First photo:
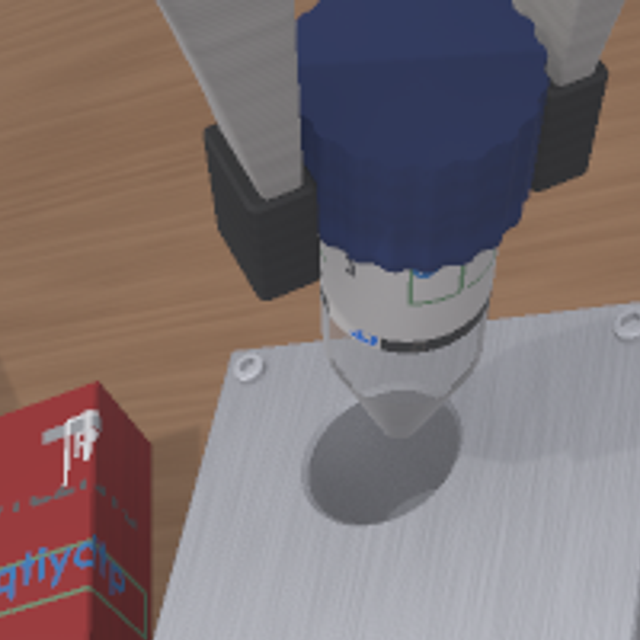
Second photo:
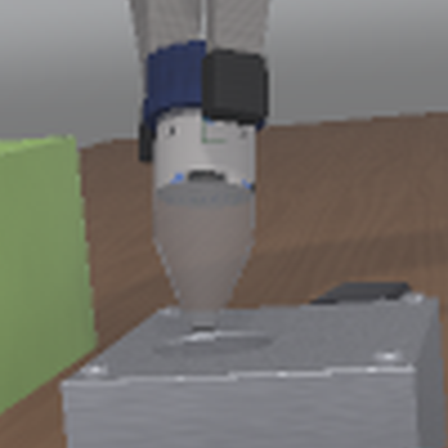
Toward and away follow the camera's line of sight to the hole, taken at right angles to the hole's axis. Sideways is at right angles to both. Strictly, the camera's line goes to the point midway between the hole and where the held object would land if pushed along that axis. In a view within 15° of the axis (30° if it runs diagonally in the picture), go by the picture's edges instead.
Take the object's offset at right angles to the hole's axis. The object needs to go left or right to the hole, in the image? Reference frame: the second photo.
Right

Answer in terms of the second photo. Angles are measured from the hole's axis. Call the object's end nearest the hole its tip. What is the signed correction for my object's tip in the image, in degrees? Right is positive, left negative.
6°

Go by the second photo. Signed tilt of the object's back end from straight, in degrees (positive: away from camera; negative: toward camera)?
+21°

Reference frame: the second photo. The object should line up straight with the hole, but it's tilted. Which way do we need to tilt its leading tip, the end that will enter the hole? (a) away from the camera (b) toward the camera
a

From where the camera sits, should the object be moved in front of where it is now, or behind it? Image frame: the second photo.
in front
